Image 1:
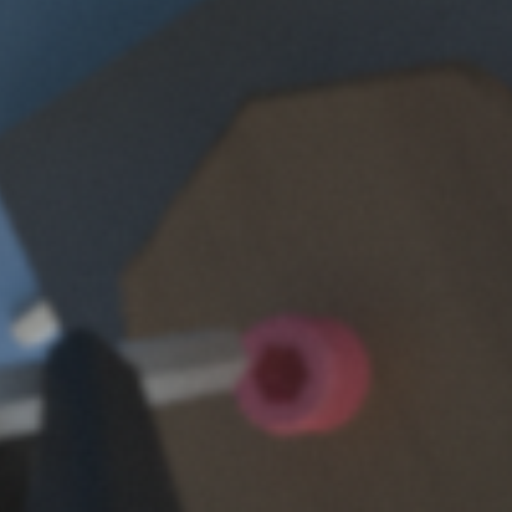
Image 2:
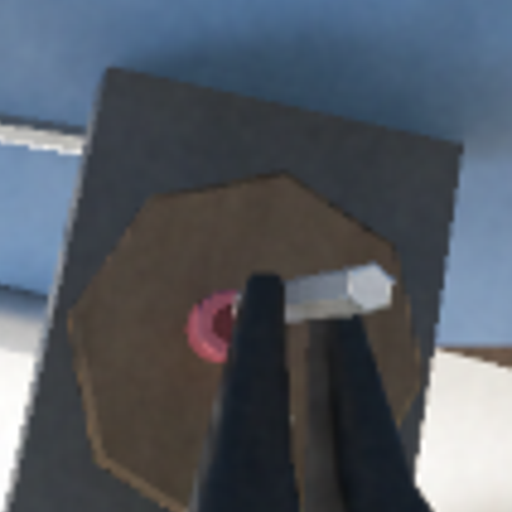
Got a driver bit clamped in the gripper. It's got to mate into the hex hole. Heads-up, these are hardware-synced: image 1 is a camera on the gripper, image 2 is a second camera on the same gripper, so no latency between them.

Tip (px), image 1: (221, 358)
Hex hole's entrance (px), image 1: (280, 374)
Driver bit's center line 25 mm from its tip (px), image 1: (17, 396)
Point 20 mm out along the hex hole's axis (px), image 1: (124, 380)
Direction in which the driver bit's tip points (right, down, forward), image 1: [0.36, 0.08, 0.93]
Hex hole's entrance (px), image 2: (229, 323)
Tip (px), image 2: (248, 306)
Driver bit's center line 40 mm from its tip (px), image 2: (347, 291)
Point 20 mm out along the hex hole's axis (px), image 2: (270, 303)
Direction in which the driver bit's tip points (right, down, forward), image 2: [-0.32, 0.20, 0.93]
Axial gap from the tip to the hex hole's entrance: 0.76 cm
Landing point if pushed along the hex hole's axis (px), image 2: (234, 313)
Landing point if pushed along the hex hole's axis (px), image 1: (276, 357)
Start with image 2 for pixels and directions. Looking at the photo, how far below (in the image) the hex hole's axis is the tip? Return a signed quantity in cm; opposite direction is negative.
-0.10
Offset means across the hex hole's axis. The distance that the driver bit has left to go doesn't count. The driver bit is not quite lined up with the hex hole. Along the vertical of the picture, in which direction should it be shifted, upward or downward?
Downward
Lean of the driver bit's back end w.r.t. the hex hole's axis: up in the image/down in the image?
Down
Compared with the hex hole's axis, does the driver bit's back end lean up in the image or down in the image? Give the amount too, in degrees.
Down, 4 degrees
